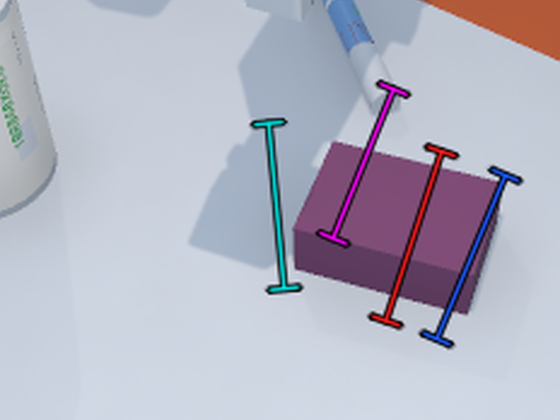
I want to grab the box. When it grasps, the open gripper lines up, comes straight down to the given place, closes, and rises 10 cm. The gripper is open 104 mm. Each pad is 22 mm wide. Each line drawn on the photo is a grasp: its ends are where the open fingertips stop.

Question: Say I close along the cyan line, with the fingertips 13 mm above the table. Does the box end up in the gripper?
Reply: No
